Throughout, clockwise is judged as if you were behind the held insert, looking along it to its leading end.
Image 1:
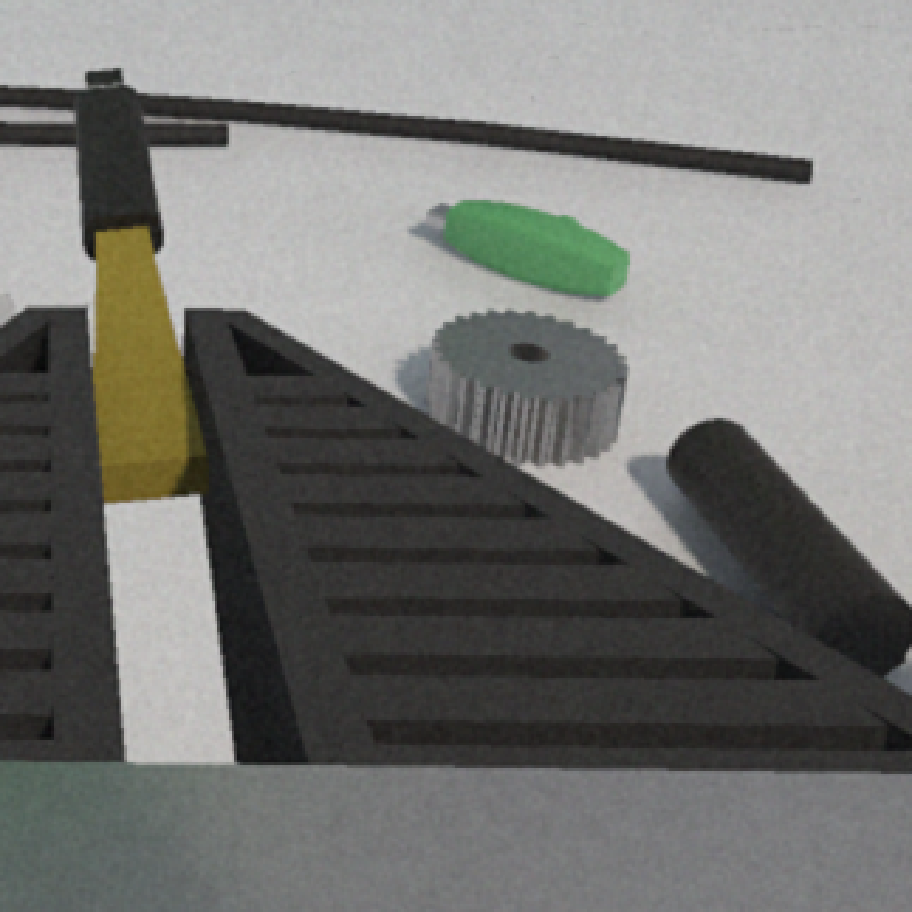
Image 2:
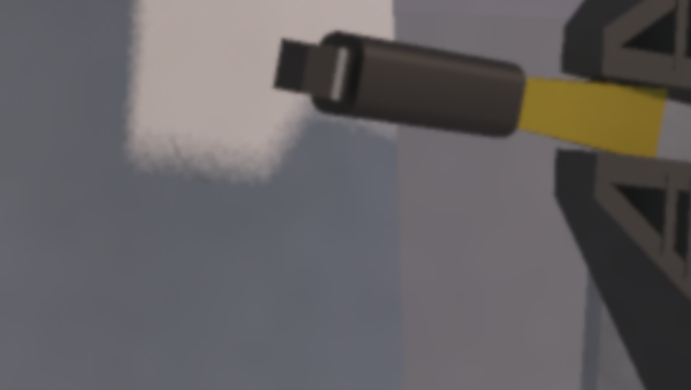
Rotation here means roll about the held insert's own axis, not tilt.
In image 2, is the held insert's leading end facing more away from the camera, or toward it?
toward
